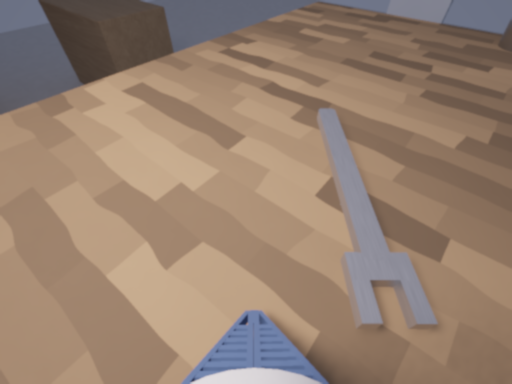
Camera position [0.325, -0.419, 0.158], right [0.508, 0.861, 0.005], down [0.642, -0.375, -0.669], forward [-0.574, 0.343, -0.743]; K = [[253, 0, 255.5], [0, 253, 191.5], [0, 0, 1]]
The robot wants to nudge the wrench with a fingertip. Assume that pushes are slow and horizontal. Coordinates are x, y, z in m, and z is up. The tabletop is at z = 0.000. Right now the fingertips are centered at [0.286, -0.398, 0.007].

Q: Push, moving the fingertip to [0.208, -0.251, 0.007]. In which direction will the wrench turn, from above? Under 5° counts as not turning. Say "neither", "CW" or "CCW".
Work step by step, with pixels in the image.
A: The push goes from [253, 314] to [346, 153].
In the image, it goes mostly up.
The center of mass is at [351, 191].
The push's line passes left of the center of mass.
Pushing up, left of the center of mass, turns it clockwise.
Answer: CW
